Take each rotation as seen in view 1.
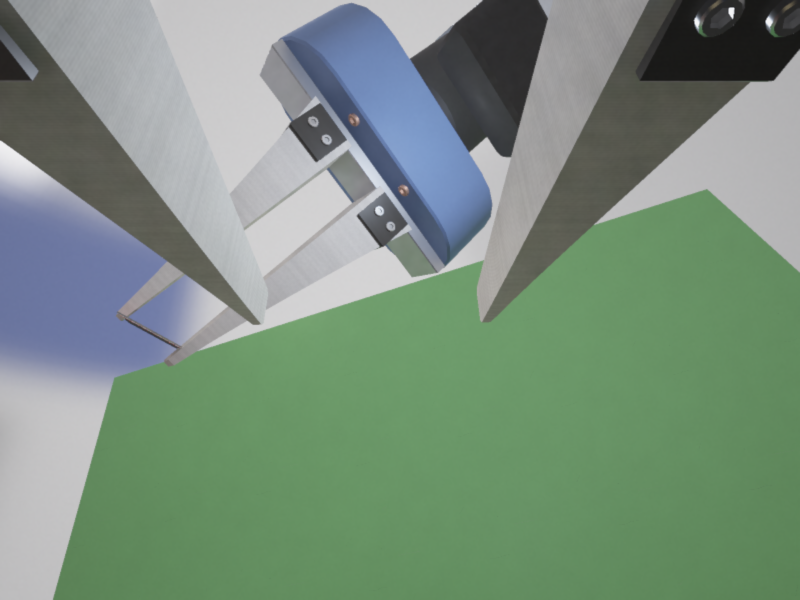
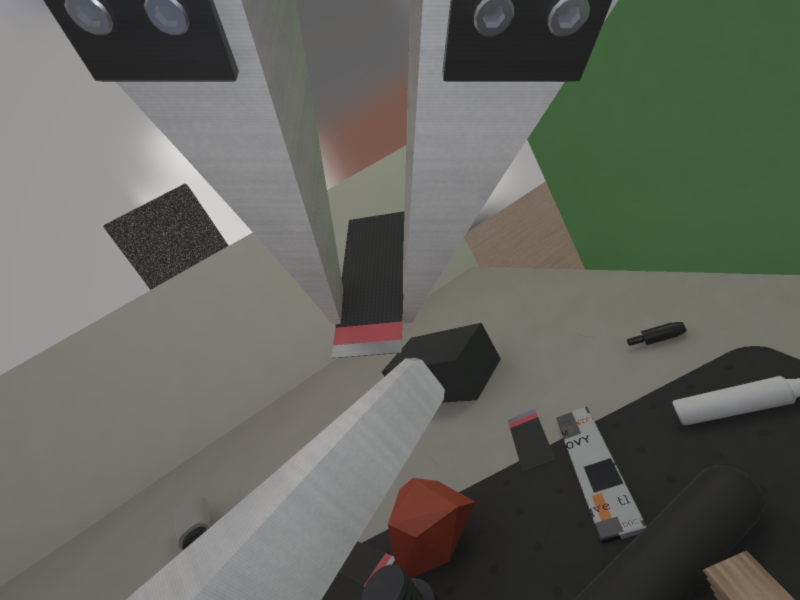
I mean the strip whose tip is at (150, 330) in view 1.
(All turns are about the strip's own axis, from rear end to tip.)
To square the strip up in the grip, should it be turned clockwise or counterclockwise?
Clockwise
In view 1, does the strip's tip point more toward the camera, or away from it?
Toward
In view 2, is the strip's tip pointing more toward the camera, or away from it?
Toward
